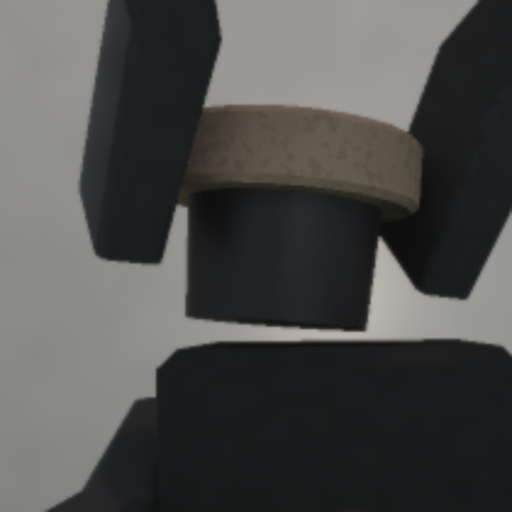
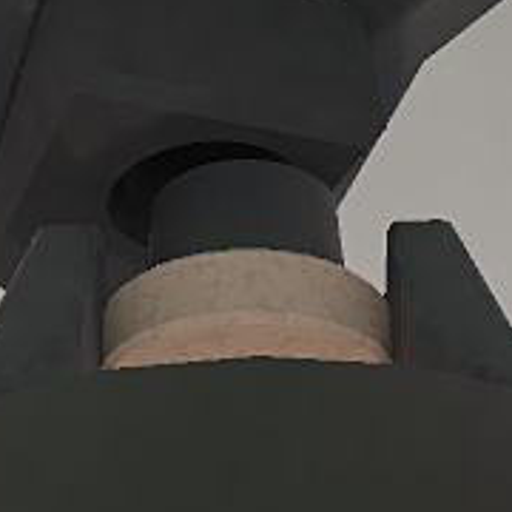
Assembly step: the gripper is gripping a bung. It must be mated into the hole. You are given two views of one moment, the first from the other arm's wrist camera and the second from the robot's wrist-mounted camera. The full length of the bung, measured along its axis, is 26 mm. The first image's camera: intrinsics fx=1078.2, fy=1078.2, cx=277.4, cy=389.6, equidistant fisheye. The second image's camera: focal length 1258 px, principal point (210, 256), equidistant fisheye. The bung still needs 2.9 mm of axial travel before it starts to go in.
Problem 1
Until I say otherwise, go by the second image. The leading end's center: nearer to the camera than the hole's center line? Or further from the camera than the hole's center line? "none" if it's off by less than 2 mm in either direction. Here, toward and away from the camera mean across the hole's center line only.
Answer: none

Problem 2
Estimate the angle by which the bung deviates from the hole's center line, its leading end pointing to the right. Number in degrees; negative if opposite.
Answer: 6
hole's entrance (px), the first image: (308, 344)
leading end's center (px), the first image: (275, 323)
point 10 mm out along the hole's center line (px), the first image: (307, 271)
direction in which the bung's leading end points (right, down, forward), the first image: [-0.08, 1.00, 0.02]
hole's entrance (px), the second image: (205, 201)
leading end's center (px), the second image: (244, 213)
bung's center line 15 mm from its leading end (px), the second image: (246, 312)
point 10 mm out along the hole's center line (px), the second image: (213, 264)
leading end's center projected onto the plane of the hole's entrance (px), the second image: (242, 196)
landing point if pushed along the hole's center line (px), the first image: (276, 345)
